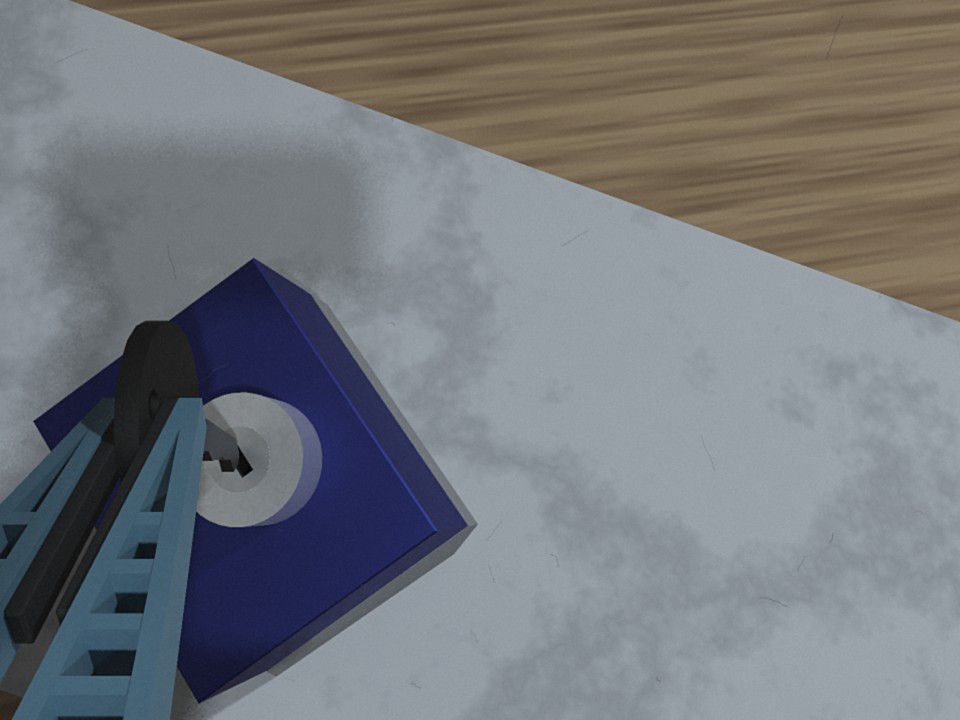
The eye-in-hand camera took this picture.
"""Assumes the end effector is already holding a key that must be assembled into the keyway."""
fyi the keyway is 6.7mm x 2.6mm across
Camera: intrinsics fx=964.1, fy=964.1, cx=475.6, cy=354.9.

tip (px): [232, 458]
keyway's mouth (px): [238, 459]
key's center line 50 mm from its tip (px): [141, 404]
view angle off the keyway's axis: 23 deg
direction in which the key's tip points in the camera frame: [0.00, 0.25, 0.97]
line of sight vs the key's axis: 16 deg
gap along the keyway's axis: 2.3 mm
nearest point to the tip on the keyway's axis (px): [233, 458]
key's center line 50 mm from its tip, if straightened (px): [83, 443]
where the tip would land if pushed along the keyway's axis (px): [237, 458]

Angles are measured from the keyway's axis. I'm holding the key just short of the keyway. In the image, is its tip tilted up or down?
Down

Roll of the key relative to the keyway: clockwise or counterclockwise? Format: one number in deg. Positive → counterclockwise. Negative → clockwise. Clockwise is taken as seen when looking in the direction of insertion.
-35

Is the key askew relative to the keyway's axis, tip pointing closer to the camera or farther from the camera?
farther

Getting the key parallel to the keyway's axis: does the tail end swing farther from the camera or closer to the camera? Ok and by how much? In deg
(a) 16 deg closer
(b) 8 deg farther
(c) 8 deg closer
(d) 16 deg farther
b
